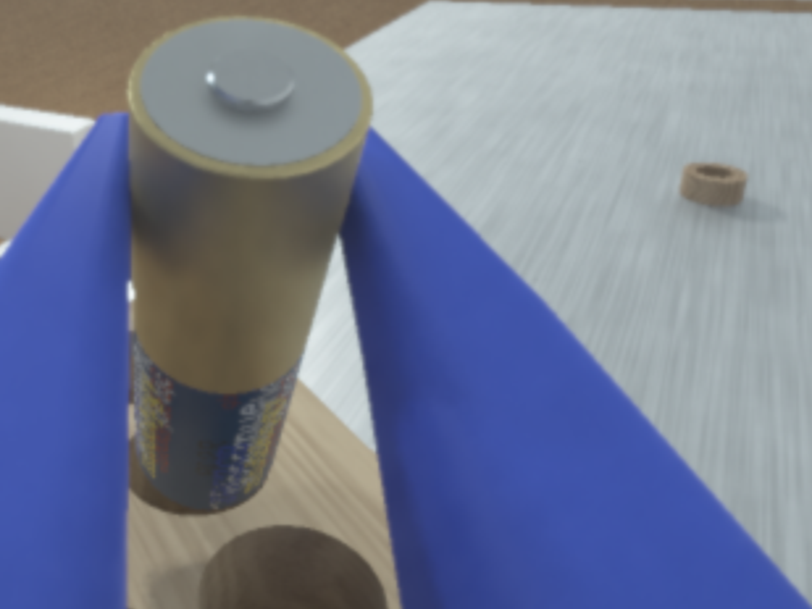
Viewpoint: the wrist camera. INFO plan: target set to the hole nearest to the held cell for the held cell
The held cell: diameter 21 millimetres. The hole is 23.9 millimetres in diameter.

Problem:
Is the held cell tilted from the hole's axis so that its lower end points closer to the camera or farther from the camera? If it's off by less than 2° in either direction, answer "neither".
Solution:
farther

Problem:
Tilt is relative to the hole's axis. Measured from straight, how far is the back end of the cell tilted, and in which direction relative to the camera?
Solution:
25°, toward the camera

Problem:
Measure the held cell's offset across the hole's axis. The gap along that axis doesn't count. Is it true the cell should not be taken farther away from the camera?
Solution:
No

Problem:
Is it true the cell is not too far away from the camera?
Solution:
Yes

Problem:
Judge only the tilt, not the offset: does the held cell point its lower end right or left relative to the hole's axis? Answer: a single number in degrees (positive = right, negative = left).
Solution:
-5

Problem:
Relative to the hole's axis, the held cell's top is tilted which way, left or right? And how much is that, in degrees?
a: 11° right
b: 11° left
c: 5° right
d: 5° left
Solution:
c

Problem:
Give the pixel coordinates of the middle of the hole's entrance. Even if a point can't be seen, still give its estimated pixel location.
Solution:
(195, 458)

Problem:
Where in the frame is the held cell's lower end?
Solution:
(204, 440)

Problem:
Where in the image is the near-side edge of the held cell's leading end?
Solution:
(207, 510)

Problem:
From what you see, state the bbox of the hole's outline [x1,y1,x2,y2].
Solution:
[121, 410, 270, 516]

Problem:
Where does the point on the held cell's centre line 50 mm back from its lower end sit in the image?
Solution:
(231, 231)

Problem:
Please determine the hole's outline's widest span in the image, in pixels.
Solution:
150 px

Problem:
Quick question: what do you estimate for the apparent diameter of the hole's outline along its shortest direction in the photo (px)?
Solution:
106 px

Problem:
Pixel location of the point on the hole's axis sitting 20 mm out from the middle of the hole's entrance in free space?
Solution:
(188, 352)

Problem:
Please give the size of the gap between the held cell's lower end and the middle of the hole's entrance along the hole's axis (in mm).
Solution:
7 mm

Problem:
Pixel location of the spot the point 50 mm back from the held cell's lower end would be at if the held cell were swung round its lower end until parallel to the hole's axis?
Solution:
(185, 124)

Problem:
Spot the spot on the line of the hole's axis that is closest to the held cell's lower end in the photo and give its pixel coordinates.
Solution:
(193, 422)

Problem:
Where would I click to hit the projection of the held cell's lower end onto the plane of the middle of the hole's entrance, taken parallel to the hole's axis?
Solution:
(207, 477)
